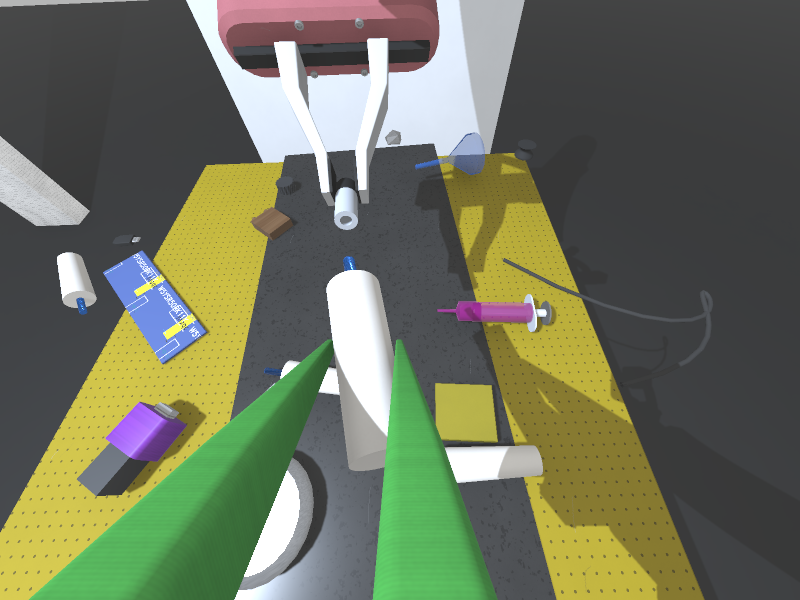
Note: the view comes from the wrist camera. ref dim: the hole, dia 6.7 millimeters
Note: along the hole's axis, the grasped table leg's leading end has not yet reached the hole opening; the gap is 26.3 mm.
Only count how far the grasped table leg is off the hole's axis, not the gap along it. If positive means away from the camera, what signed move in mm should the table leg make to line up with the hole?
-4.2 mm
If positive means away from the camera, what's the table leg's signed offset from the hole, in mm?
+4.2 mm
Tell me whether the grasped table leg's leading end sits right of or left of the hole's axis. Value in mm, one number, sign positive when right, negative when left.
1.7
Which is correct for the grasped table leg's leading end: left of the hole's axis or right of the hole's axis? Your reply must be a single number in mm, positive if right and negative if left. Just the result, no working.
1.7
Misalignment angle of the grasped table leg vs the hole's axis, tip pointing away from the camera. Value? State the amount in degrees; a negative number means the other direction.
5.9
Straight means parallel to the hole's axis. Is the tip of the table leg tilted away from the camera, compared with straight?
Yes
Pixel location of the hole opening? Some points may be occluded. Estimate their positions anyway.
(346, 220)
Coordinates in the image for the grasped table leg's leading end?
(348, 260)
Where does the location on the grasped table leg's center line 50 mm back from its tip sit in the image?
(362, 340)
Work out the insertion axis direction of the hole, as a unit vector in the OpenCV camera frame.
[-0.11, -0.80, 0.59]
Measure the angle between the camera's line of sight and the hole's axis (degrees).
38.5°
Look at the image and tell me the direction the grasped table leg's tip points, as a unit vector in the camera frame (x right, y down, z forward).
[-0.23, -0.73, 0.64]
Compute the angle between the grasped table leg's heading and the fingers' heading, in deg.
33.3°
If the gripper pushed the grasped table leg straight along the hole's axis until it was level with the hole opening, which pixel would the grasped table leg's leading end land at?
(349, 226)
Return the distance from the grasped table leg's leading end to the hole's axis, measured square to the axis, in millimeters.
4.5 mm
